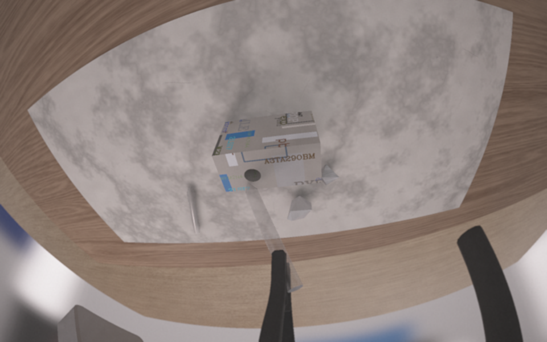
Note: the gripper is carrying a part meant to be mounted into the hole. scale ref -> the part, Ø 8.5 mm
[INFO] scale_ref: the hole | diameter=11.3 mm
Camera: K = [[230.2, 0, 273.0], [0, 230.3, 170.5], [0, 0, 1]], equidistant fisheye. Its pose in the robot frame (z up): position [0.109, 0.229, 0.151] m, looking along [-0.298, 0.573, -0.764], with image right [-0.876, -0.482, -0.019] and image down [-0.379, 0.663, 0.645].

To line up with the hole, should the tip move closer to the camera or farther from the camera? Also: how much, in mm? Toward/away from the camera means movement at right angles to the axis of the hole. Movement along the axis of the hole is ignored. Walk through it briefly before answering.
Tip at (248, 184), hole at (252, 175)
Gap along the axis ≈ 0.6 mm
Pushed straight in, it lands at (248, 183)
Its miss has a component of 8.6 px farther from the camera
Scale that way ≈ 1.09 px/mm
Offset = 8.6 / 1.09 = 7.9 mm
So: Closer, 7.9 mm

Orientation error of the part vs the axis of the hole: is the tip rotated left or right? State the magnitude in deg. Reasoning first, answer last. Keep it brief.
Tip at (248, 184)
50 mm back along its center line: (275, 245)
If it were straight, that would be at (239, 247)
The difference has a component of 35.7 px right
At about 1.83 px/mm, that's 35.7 / 1.83 = 19.5 mm
Its rear end leans asin(19.5 / 50) = 23° that way, so its tip points left
So: Left, 23°

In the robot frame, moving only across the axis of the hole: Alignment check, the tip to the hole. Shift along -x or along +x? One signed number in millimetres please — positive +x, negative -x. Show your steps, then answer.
Move right ≈ 2.1 mm, along [-0.94, -0.33, 0.00]
Move farther from the camera ≈ -7.9 mm, along [-0.33, 0.94, 0.00]
x: 2.1 × -0.94 + -7.9 × -0.33 = 0.6 mm
So: 0.6

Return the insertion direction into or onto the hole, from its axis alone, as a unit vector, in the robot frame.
[0.00, 0.00, -1.00]

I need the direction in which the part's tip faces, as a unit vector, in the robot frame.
[0.37, 0.13, -0.92]

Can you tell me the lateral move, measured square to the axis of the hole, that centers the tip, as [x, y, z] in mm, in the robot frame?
[0.6, -8.1, 0.0]
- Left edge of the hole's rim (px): (244, 174)
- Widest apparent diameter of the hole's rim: 17 px
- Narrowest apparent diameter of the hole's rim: 13 px
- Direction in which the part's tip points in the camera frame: [-0.37, -0.65, 0.66]
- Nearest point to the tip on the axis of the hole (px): (252, 176)
